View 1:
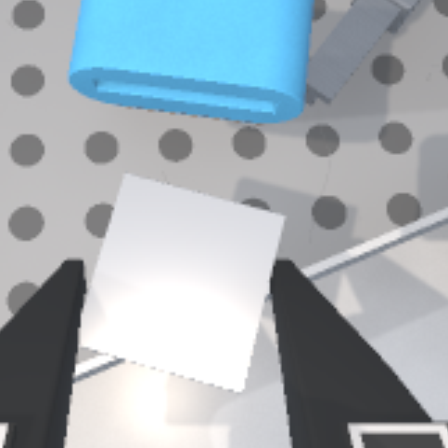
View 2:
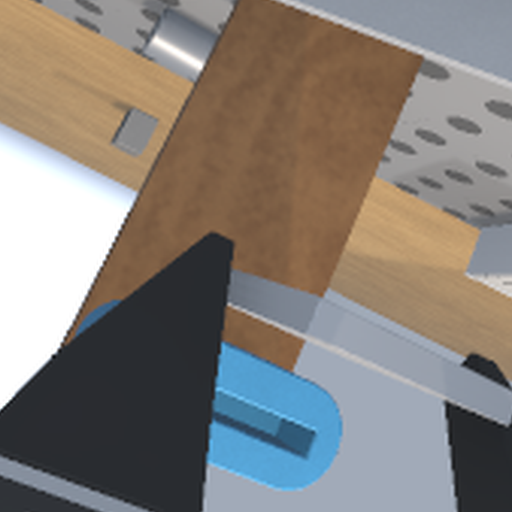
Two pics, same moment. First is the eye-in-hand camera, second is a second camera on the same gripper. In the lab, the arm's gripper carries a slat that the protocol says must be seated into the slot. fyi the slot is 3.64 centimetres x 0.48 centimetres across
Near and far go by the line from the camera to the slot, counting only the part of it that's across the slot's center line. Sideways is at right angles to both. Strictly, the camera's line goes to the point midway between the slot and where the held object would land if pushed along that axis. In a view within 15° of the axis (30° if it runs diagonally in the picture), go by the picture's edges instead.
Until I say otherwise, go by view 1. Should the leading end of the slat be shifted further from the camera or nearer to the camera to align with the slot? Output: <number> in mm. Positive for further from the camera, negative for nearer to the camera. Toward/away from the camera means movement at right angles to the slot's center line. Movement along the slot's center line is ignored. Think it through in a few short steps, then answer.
View 1: leading end at [204, 196], slot at [185, 96]
View 2: leading end at [272, 309], slot at [228, 410]
Let g be the gap along the axis, d the offset away from view 1's camera, and s the offset to the right in view 1
s ≈ 6.7 mm
In view 1 it looks 20.9 mm out along the axis: 0.93 g + 0.38 d - 0.01 s = 20.9
In view 2 it looks -16.5 mm across the axis (down is positive): -0.98 d + 0.19 s = -16.5
Solving: g = 15.1 mm, d = 18.1 mm
Answer: -18.1
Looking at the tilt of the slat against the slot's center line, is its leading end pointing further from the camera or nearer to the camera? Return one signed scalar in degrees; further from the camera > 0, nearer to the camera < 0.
1
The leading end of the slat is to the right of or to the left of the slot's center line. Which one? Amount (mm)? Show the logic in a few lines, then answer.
Leading end at [204, 196], slot at [185, 96]
Gap along the axis ≈ 15.2 mm
Pushed straight in, it lands at [212, 130]
Its miss has a component of 31.3 px to the right
Scale that way ≈ 4.69 px/mm
Offset = 31.3 / 4.69 = 6.7 mm
Answer: right, 6.7 mm
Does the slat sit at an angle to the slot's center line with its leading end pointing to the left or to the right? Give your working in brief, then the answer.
Leading end at [204, 196]
30 mm back along its center line: [167, 329]
If it were straight, that would be at [187, 333]
The difference has a component of 20.2 px to the left
At about 4.76 px/mm, that's 20.2 / 4.76 = 4.2 mm
Its rear end leans asin(4.2 / 30) = 8° that way, so its leading end points to the right
Answer: right
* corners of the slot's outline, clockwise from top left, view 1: [94, 79], [276, 103], [273, 112], [96, 89]
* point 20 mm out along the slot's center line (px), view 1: [172, 192]
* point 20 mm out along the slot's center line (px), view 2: [271, 440]
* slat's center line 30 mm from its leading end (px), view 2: [382, 352]
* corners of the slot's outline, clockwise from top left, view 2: [144, 358], [317, 432], [306, 457], [131, 386]
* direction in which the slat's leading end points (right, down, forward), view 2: [-0.54, 0.03, 0.84]
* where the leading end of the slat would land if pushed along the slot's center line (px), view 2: [240, 299]
